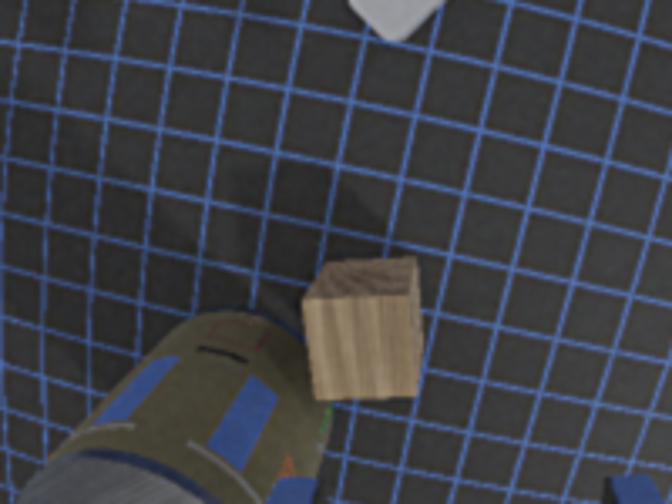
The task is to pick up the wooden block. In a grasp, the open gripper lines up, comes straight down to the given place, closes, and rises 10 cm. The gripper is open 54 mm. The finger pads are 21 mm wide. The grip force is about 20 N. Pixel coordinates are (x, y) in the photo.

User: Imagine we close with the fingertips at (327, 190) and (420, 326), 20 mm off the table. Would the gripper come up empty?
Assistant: Yes.
